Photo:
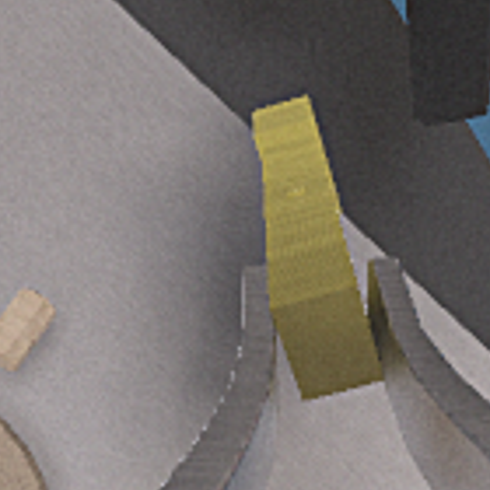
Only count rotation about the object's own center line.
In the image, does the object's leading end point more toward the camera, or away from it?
Away
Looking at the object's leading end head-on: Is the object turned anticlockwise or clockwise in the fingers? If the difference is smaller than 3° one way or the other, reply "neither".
Clockwise
